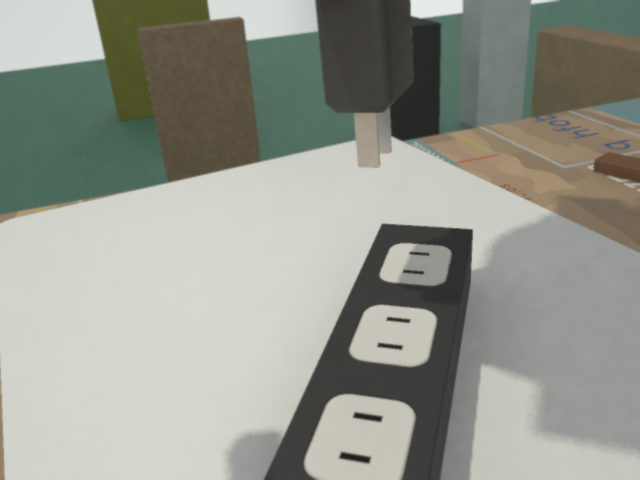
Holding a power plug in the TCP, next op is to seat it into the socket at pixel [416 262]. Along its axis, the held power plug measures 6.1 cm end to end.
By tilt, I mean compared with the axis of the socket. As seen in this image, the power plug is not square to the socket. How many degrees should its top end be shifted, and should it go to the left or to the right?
2 degrees, to the right
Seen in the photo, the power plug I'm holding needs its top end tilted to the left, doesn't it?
No
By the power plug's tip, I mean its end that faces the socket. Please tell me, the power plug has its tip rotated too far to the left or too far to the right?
Too far to the right.
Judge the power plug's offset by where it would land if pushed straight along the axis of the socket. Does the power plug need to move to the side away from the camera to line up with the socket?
Yes
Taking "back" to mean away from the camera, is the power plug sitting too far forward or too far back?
too far forward
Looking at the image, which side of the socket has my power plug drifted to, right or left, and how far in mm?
Left, 12.3 mm
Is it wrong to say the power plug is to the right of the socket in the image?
Yes
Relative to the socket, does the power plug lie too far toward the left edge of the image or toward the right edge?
It lies too far toward the left edge.
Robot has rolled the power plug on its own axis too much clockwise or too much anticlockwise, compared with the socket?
clockwise
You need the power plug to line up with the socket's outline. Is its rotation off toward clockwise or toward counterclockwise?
It's off toward clockwise.
